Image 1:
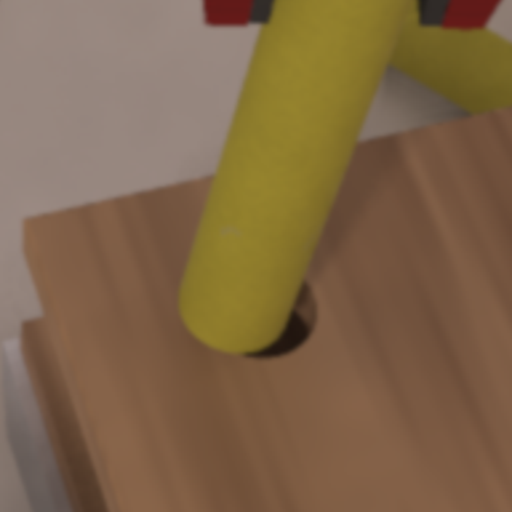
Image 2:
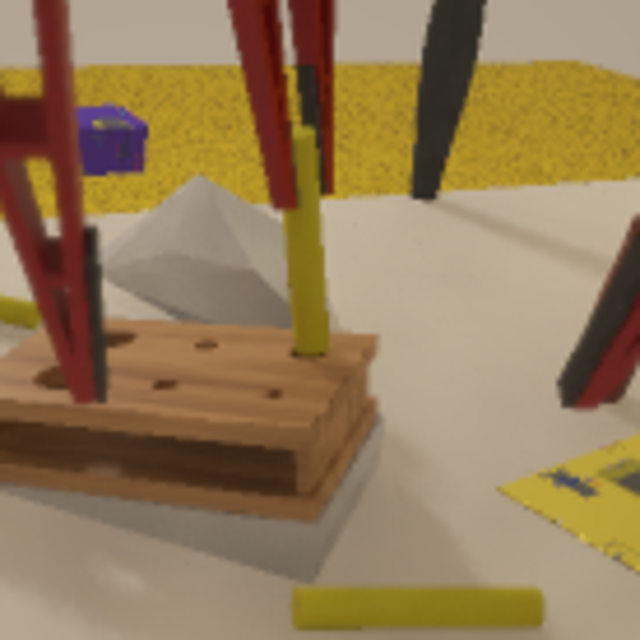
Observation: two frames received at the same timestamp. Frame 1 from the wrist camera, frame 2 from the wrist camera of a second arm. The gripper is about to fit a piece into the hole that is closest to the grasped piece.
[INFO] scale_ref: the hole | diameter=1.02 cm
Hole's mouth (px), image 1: (259, 308)
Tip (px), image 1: (232, 304)
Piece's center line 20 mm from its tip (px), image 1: (277, 175)
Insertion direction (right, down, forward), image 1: [-0.01, 0.58, 0.81]
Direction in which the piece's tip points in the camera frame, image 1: [-0.10, 0.58, 0.81]
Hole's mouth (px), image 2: (307, 352)
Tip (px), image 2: (312, 347)
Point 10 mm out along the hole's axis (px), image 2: (306, 316)
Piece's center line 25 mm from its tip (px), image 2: (305, 259)
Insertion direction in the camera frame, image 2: [0.08, 0.90, 0.44]
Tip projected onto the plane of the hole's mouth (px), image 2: (312, 349)
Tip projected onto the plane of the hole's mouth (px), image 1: (232, 308)

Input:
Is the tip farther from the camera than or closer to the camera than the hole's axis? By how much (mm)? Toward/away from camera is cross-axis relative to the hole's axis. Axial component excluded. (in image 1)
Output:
1 mm closer

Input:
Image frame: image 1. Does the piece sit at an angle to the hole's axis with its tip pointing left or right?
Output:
Left

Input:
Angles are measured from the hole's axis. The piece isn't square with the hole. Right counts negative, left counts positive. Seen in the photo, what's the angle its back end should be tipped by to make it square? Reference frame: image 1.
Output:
5°

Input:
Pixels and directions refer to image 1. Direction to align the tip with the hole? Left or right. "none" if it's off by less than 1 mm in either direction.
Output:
Right

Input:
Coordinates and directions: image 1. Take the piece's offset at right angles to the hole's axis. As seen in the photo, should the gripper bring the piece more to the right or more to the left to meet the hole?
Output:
It should bring it more to the right.

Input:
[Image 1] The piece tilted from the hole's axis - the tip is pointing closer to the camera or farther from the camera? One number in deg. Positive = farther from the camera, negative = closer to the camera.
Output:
-1
